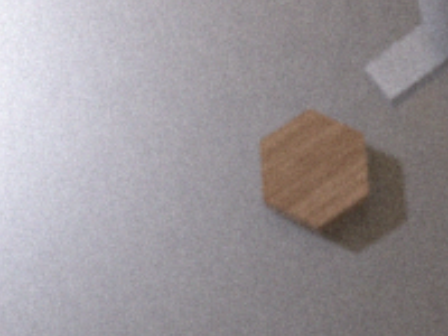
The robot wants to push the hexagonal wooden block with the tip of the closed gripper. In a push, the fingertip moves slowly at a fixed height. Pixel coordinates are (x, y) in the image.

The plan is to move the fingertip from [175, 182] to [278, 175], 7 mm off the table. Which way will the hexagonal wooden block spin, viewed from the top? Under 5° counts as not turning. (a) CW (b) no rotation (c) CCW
b
